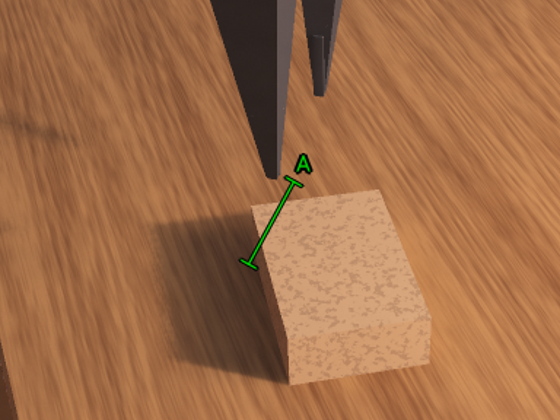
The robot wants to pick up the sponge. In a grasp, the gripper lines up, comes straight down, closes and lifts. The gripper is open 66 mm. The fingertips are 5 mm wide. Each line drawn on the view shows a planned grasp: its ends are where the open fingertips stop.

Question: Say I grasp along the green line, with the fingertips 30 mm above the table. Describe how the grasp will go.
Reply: The fingers miss it, and close on air.
